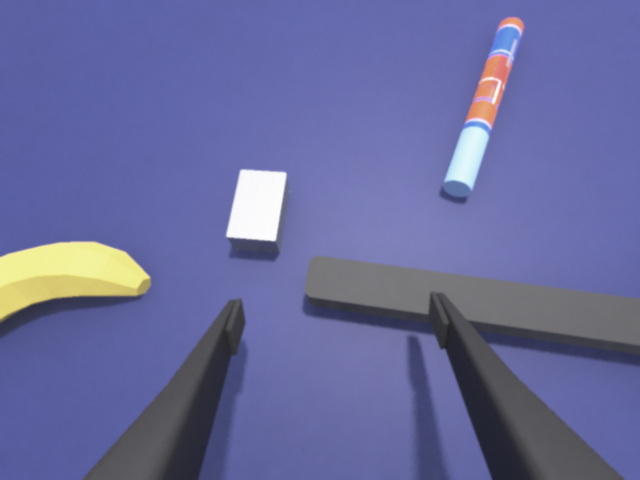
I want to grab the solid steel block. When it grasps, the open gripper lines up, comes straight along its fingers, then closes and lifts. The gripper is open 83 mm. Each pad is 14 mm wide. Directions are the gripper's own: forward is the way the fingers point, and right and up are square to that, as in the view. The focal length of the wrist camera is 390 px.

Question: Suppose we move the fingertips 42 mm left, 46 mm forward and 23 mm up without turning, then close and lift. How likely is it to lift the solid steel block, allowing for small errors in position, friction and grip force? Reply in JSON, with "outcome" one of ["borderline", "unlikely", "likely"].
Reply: {"outcome": "borderline"}
